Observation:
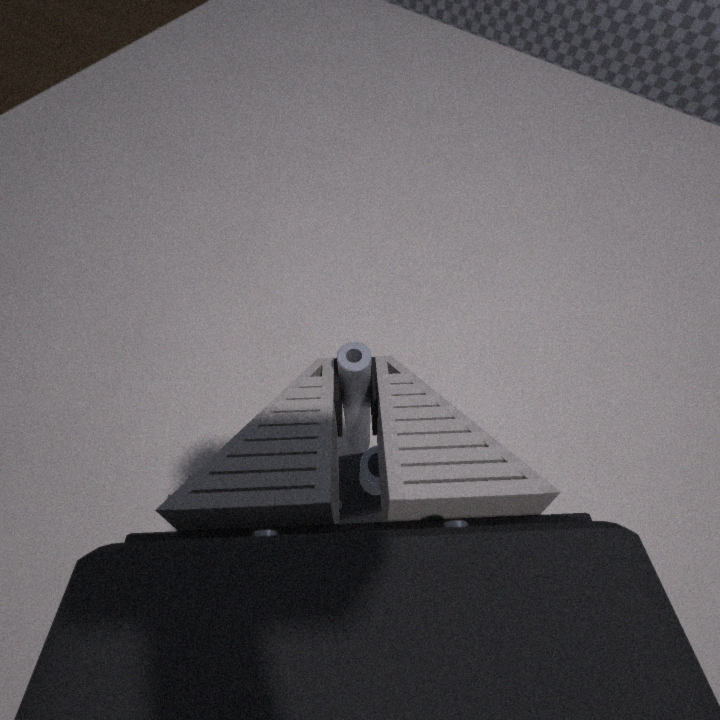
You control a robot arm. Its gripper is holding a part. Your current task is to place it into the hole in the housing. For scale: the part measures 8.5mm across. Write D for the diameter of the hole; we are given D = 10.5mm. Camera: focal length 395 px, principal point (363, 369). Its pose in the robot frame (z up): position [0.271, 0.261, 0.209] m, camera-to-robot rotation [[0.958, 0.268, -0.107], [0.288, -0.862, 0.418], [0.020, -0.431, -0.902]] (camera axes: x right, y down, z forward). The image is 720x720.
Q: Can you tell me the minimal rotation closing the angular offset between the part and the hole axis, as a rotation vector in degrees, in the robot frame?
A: [3, 3, 0]
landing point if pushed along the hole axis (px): (358, 453)

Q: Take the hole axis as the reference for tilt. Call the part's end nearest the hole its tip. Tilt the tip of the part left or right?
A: Left

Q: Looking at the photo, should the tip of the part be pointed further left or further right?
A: It should be pointed further left.

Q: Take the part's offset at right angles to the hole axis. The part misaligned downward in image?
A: No
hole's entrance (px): (380, 464)
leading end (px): (358, 442)
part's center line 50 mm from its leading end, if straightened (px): (360, 393)

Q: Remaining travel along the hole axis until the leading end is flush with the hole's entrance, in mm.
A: Can't tell exactly when looking along the axis: roughly 1 to 19 mm. A side view would settle it.
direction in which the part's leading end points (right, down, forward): [0.01, 0.49, 0.87]

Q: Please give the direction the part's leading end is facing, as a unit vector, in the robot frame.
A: [0.05, -0.06, -1.00]

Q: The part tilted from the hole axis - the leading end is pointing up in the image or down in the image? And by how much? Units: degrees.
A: down, 4.1°

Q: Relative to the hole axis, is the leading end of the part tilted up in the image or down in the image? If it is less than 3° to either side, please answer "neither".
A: down

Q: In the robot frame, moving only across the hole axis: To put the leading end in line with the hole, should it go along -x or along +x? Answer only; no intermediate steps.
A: +x
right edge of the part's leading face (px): (369, 442)
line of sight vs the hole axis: 12.4°
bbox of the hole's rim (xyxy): [367, 452, 392, 477]
